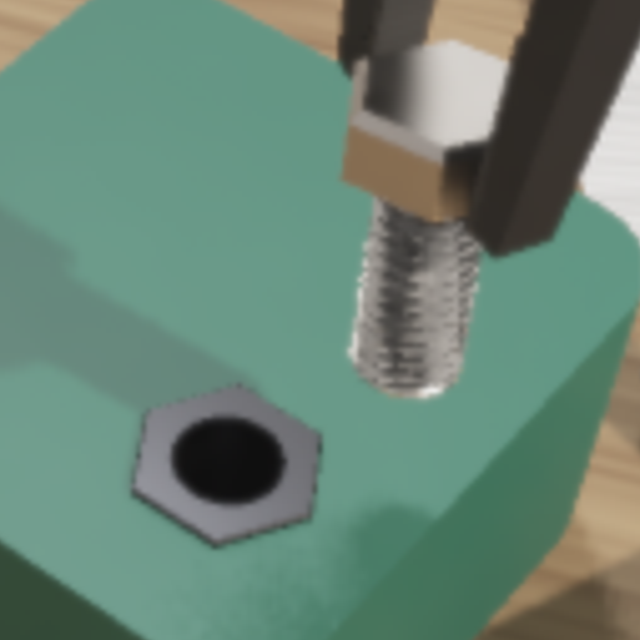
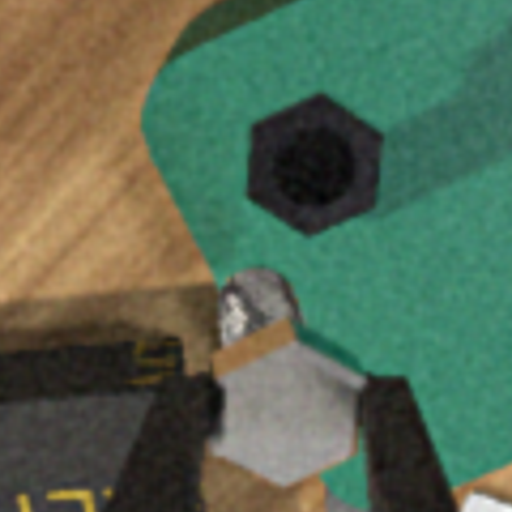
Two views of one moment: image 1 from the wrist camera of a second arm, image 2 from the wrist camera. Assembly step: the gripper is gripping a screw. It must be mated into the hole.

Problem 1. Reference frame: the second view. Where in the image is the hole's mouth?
(314, 167)
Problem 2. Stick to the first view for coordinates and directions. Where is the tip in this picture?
(405, 365)
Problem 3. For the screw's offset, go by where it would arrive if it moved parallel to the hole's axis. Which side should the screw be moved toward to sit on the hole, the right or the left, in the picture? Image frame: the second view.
right
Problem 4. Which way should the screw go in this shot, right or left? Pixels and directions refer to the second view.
It should go right.
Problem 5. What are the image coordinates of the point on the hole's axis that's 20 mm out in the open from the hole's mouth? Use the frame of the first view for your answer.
(242, 343)
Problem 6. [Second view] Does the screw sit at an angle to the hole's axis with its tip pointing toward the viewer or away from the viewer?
toward
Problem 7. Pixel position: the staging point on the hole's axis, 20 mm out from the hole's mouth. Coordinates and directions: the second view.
(315, 205)
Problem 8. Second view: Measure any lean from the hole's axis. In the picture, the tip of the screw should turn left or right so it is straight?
right
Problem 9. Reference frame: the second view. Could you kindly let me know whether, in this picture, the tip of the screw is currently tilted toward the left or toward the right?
The tip is tilted toward the left.
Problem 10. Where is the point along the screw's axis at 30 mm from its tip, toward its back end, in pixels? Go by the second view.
(285, 405)
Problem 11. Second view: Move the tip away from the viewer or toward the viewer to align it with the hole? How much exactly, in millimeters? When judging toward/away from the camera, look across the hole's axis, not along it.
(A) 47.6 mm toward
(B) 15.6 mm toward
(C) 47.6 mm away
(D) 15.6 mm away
B
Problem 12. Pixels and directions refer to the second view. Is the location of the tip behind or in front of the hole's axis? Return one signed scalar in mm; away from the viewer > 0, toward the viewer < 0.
15.6
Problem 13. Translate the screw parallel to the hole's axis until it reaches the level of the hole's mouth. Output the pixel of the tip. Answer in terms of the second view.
(259, 260)
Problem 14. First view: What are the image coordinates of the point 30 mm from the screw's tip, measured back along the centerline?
(443, 128)
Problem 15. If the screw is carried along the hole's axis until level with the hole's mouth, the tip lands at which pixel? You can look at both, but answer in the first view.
(383, 470)
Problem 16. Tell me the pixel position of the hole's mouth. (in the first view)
(227, 460)
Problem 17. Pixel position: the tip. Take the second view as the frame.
(255, 301)
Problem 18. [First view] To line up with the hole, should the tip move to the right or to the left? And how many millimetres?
left, 17.5 mm
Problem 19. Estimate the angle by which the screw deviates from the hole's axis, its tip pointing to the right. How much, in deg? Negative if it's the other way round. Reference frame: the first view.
1
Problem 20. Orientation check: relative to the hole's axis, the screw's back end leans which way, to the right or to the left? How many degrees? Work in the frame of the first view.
left, 1°
